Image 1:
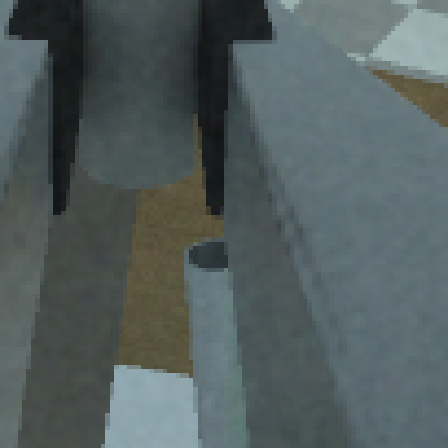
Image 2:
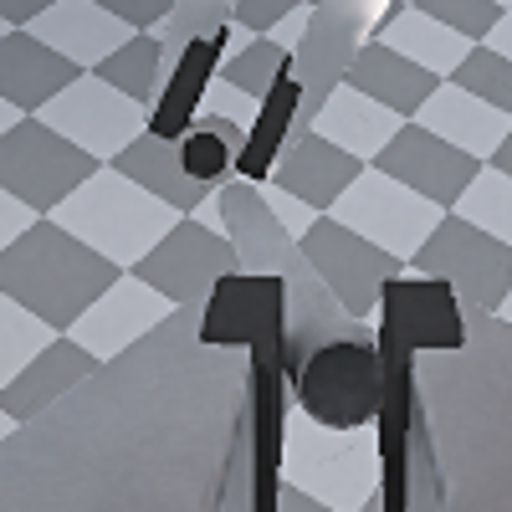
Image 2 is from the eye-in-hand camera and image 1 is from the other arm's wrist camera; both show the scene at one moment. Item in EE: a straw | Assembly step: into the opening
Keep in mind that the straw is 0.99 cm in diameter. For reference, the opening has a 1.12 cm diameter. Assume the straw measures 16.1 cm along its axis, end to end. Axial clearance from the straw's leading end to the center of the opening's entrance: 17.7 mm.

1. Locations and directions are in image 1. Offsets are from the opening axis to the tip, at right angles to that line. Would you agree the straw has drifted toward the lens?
No

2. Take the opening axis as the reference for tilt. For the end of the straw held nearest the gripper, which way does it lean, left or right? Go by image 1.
right

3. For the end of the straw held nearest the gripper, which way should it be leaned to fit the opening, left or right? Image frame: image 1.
left

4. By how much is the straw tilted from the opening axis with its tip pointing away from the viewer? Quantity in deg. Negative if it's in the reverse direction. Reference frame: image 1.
-1

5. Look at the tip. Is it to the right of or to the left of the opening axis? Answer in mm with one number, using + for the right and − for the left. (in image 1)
11.7

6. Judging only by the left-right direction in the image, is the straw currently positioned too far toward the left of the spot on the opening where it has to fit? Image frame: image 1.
No
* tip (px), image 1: (217, 254)
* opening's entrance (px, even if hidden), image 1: (138, 163)
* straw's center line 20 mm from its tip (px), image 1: (224, 361)
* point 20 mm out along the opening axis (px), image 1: (135, 286)
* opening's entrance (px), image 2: (203, 155)
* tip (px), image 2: (238, 202)
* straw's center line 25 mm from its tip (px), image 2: (246, 216)
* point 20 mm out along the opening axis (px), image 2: (199, 158)
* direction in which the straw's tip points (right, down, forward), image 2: [-0.16, 0.00, 0.99]
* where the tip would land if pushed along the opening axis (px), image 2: (239, 197)
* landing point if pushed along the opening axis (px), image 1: (222, 148)

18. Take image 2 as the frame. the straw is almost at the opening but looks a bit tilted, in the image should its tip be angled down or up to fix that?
its tip should be angled down.

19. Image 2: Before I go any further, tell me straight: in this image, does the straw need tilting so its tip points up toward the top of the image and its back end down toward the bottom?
No

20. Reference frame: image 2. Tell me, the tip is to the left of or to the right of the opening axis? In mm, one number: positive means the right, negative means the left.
8.6

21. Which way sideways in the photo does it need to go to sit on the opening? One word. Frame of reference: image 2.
left
